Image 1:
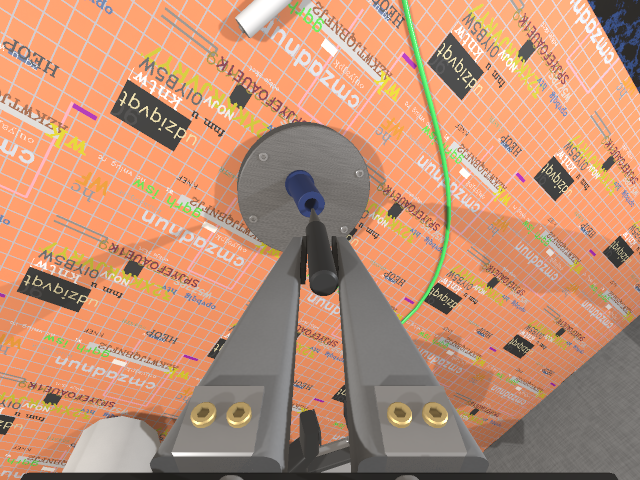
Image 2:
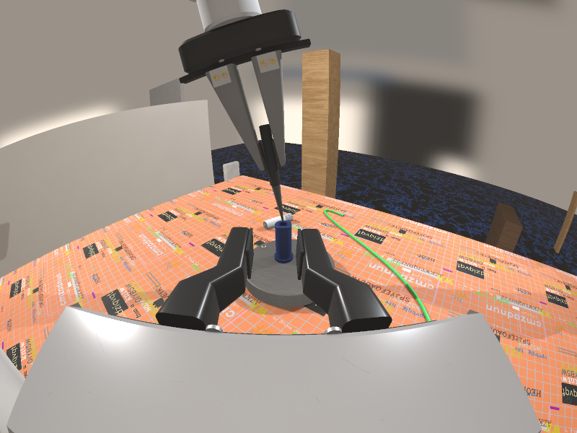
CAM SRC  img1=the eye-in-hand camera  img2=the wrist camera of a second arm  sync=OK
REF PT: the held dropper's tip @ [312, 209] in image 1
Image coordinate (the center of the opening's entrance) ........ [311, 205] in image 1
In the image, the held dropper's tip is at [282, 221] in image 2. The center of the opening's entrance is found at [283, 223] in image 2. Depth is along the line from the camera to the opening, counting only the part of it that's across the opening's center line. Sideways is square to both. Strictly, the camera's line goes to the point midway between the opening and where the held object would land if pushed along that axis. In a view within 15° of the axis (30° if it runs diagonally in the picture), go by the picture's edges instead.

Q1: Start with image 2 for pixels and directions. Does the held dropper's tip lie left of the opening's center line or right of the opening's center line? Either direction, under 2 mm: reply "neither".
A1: neither

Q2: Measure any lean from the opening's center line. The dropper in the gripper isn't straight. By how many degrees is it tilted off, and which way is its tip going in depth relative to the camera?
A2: 7°, tip toward the camera

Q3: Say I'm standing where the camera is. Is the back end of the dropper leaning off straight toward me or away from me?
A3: Away

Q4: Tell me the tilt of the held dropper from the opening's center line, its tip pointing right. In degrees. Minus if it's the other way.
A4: 9

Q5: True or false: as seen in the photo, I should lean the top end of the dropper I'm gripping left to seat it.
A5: False
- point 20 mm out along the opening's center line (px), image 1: [318, 216]
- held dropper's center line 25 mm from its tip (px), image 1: [314, 221]
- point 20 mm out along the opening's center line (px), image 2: [282, 207]
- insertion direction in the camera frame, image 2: [0.01, 0.90, 0.44]
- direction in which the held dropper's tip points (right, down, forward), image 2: [0.17, 0.93, 0.33]
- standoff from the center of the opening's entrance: 4.0 mm
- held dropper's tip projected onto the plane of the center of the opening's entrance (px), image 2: [283, 224]
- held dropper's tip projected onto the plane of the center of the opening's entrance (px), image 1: [311, 207]

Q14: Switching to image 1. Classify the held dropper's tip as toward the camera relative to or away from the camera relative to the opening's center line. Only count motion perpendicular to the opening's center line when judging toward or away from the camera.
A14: away
